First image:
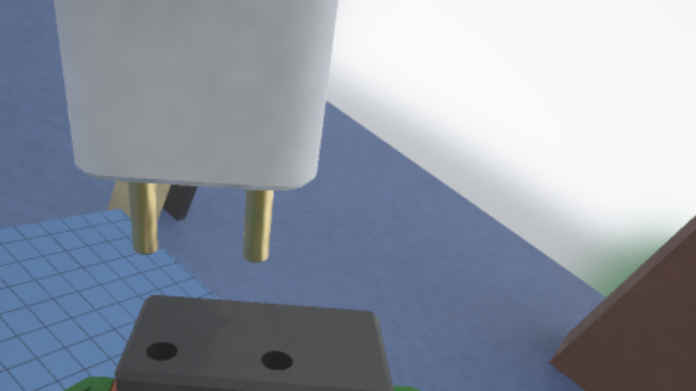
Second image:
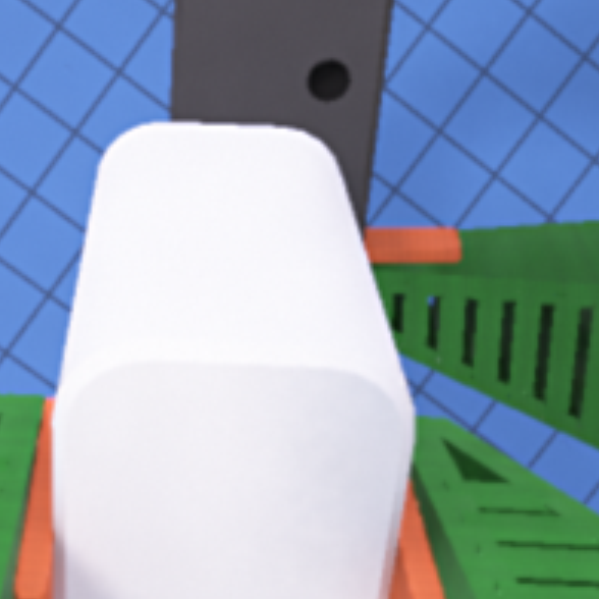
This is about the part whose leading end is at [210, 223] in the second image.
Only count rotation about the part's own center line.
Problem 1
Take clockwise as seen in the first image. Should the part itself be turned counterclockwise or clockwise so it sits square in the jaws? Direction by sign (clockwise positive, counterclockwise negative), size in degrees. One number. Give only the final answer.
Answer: 1
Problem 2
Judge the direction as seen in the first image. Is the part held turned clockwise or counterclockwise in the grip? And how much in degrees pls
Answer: Counterclockwise, 1 deg
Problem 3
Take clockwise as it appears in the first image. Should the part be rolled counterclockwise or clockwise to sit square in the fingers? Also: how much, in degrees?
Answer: Clockwise, 1 deg
